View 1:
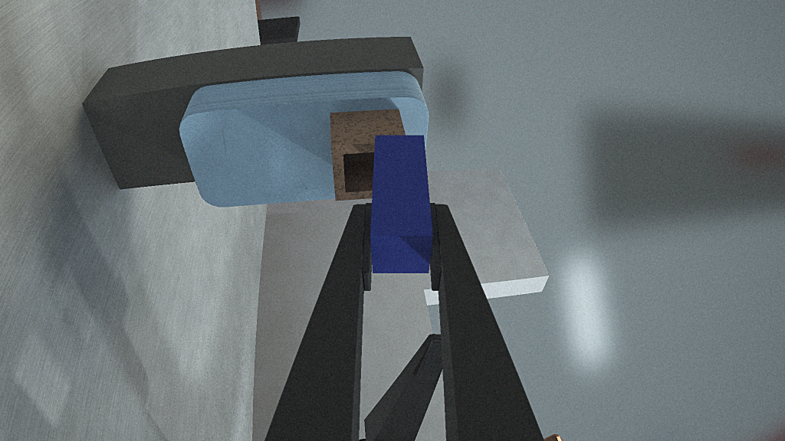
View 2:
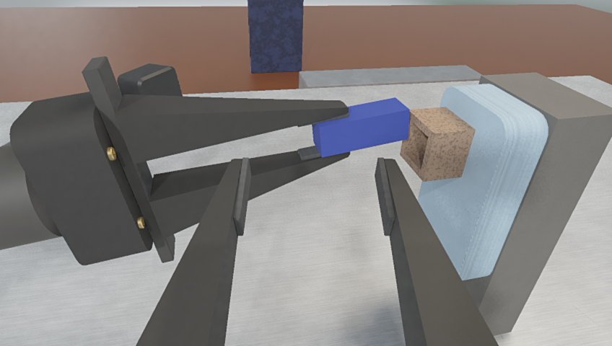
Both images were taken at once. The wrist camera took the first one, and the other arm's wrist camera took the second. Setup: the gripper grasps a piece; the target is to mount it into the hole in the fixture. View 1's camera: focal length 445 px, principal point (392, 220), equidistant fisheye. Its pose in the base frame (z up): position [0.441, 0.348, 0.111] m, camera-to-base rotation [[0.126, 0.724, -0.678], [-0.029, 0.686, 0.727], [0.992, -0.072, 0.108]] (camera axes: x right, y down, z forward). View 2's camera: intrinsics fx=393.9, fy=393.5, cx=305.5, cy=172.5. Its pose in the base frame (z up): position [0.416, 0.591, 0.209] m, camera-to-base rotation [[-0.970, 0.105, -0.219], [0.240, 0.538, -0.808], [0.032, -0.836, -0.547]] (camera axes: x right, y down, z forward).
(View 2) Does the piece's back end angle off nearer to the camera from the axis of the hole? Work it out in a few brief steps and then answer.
Tip at (401, 118)
30 mm back along its center line: (341, 130)
If it were straight, that would be at (341, 122)
The difference has a component of 1.3 px further from the camera
At about 0.69 px/mm, that's 1.3 / 0.69 = 1.9 mm
Its back end leans asin(1.9 / 30) = 4° that way, so its tip points nearer to the camera
Answer: No
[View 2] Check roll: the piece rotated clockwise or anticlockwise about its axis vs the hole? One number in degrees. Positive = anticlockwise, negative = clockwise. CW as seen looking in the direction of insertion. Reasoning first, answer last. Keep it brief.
Across its tip, its midline runs from (401, 132) to (402, 103)
Matched to the hole, that would run from (400, 132) to (402, 103)
So it's rolled about 2° anticlockwise
Answer: 2
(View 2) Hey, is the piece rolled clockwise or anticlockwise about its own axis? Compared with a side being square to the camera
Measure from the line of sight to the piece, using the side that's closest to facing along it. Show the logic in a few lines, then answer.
Across its tip, its midline runs from (401, 132) to (402, 103)
Square to the camera, that would run from (404, 133) to (398, 102)
So it's rolled about 28° clockwise
Answer: Clockwise
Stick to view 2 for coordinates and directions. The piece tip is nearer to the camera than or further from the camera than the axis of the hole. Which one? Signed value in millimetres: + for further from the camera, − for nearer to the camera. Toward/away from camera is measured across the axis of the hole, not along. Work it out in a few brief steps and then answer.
View 2: tip at (401, 118), hole at (415, 145)
View 1: tip at (399, 154), hole at (369, 172)
Let g be the gap along the axis, d the offset away from view 2's camera, and s the offset downward in view 2
s ≈ -13.3 mm
In view 2 it looks 5.2 mm out along the axis: 0.88 g + 0.48 d + 0.02 s = 5.2
In view 1 it looks -4.6 mm out along the axis: 0.65 g - 0.69 d + 0.3 s = -4.6
Solving: g = 3.8 mm, d = 4.4 mm
Answer: 4.4
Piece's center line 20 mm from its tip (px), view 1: (400, 196)
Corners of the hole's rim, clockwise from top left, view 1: (343, 154), (395, 151), (393, 189), (345, 192)
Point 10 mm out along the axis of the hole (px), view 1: (372, 192)
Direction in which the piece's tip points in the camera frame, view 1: [0.00, -0.73, 0.69]
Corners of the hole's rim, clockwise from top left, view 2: (410, 120), (428, 137), (420, 170), (404, 151)
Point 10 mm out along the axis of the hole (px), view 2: (395, 147)
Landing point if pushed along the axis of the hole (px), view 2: (409, 117)
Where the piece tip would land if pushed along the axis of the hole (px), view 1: (397, 147)
